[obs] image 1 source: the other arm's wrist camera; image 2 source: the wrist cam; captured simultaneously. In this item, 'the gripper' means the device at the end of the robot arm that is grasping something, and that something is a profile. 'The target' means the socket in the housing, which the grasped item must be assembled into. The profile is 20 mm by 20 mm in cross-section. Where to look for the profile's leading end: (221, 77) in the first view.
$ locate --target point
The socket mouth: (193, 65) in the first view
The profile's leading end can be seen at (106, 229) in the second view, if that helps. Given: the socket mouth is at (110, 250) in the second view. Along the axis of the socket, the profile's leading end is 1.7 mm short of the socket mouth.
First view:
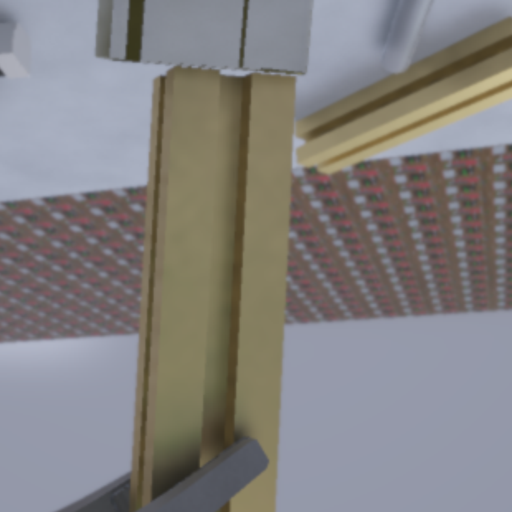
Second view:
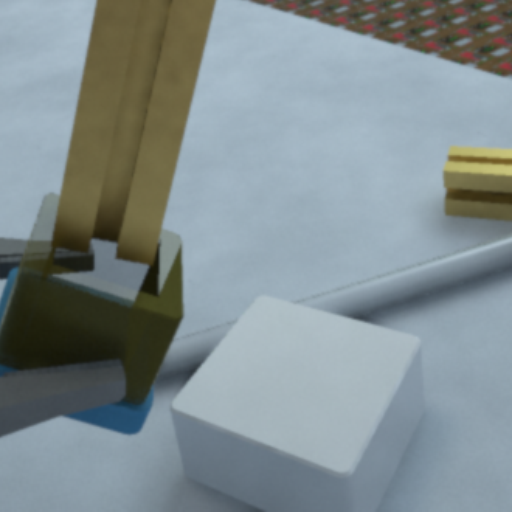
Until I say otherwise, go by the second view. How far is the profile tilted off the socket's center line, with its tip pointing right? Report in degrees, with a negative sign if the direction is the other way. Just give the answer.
8
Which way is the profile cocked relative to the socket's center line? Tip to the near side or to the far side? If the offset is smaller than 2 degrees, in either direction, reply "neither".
neither
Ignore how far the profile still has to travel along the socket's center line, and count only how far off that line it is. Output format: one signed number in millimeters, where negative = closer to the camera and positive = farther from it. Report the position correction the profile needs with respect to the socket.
-4
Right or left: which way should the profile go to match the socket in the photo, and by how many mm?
Right, 2 mm
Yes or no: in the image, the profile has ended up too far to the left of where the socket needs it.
Yes
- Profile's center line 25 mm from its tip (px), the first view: (213, 225)
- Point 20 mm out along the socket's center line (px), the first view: (184, 181)
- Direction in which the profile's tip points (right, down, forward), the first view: [0.05, -1.00, 0.05]
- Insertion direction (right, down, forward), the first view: [0.08, -0.99, -0.09]
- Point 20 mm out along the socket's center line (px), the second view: (144, 165)
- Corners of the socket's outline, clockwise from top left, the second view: (66, 208), (160, 239), (158, 297), (52, 264)
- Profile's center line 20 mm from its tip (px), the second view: (124, 142)
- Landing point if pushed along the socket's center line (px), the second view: (103, 236)
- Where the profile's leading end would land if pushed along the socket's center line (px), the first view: (221, 68)
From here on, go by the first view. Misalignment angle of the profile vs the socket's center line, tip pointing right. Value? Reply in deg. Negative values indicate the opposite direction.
-1
